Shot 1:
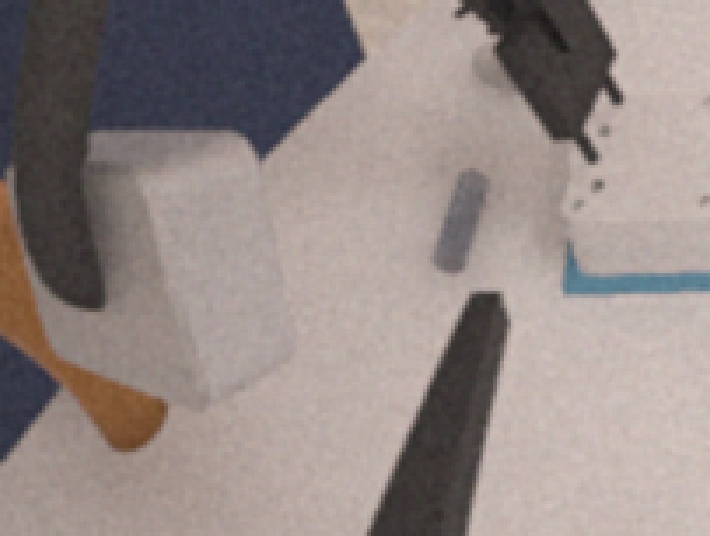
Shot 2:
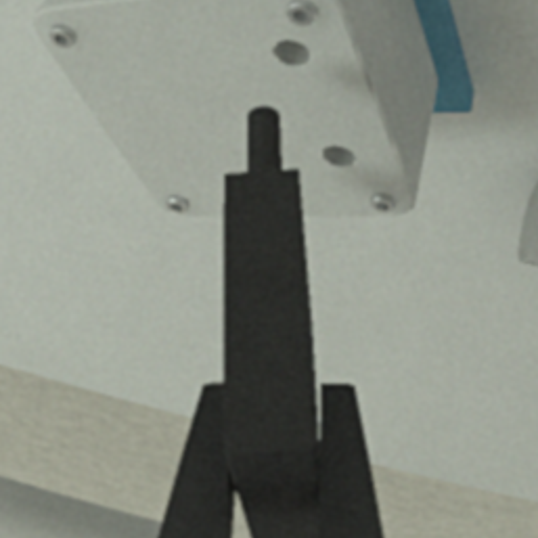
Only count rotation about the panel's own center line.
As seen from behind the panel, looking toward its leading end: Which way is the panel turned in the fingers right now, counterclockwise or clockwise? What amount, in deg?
Counterclockwise, 1 deg
